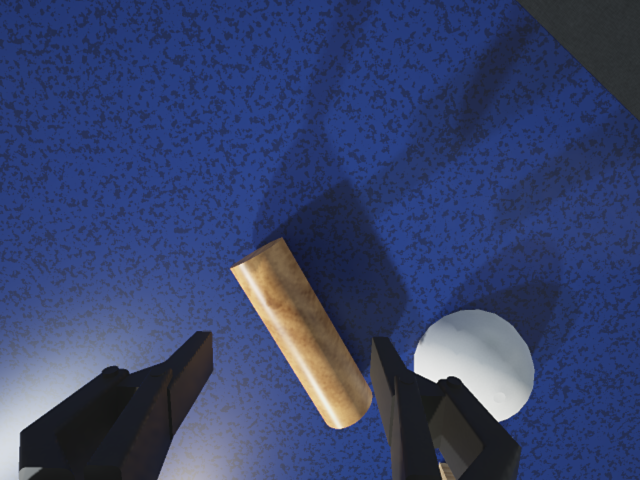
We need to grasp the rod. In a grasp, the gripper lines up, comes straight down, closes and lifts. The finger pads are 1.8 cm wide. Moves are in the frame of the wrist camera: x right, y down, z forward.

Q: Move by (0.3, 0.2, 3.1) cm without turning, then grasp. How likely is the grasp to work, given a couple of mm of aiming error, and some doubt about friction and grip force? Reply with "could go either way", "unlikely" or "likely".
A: could go either way

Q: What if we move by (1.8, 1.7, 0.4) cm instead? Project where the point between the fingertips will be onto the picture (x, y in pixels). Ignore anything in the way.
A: (333, 389)

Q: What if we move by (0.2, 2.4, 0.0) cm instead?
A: (296, 410)
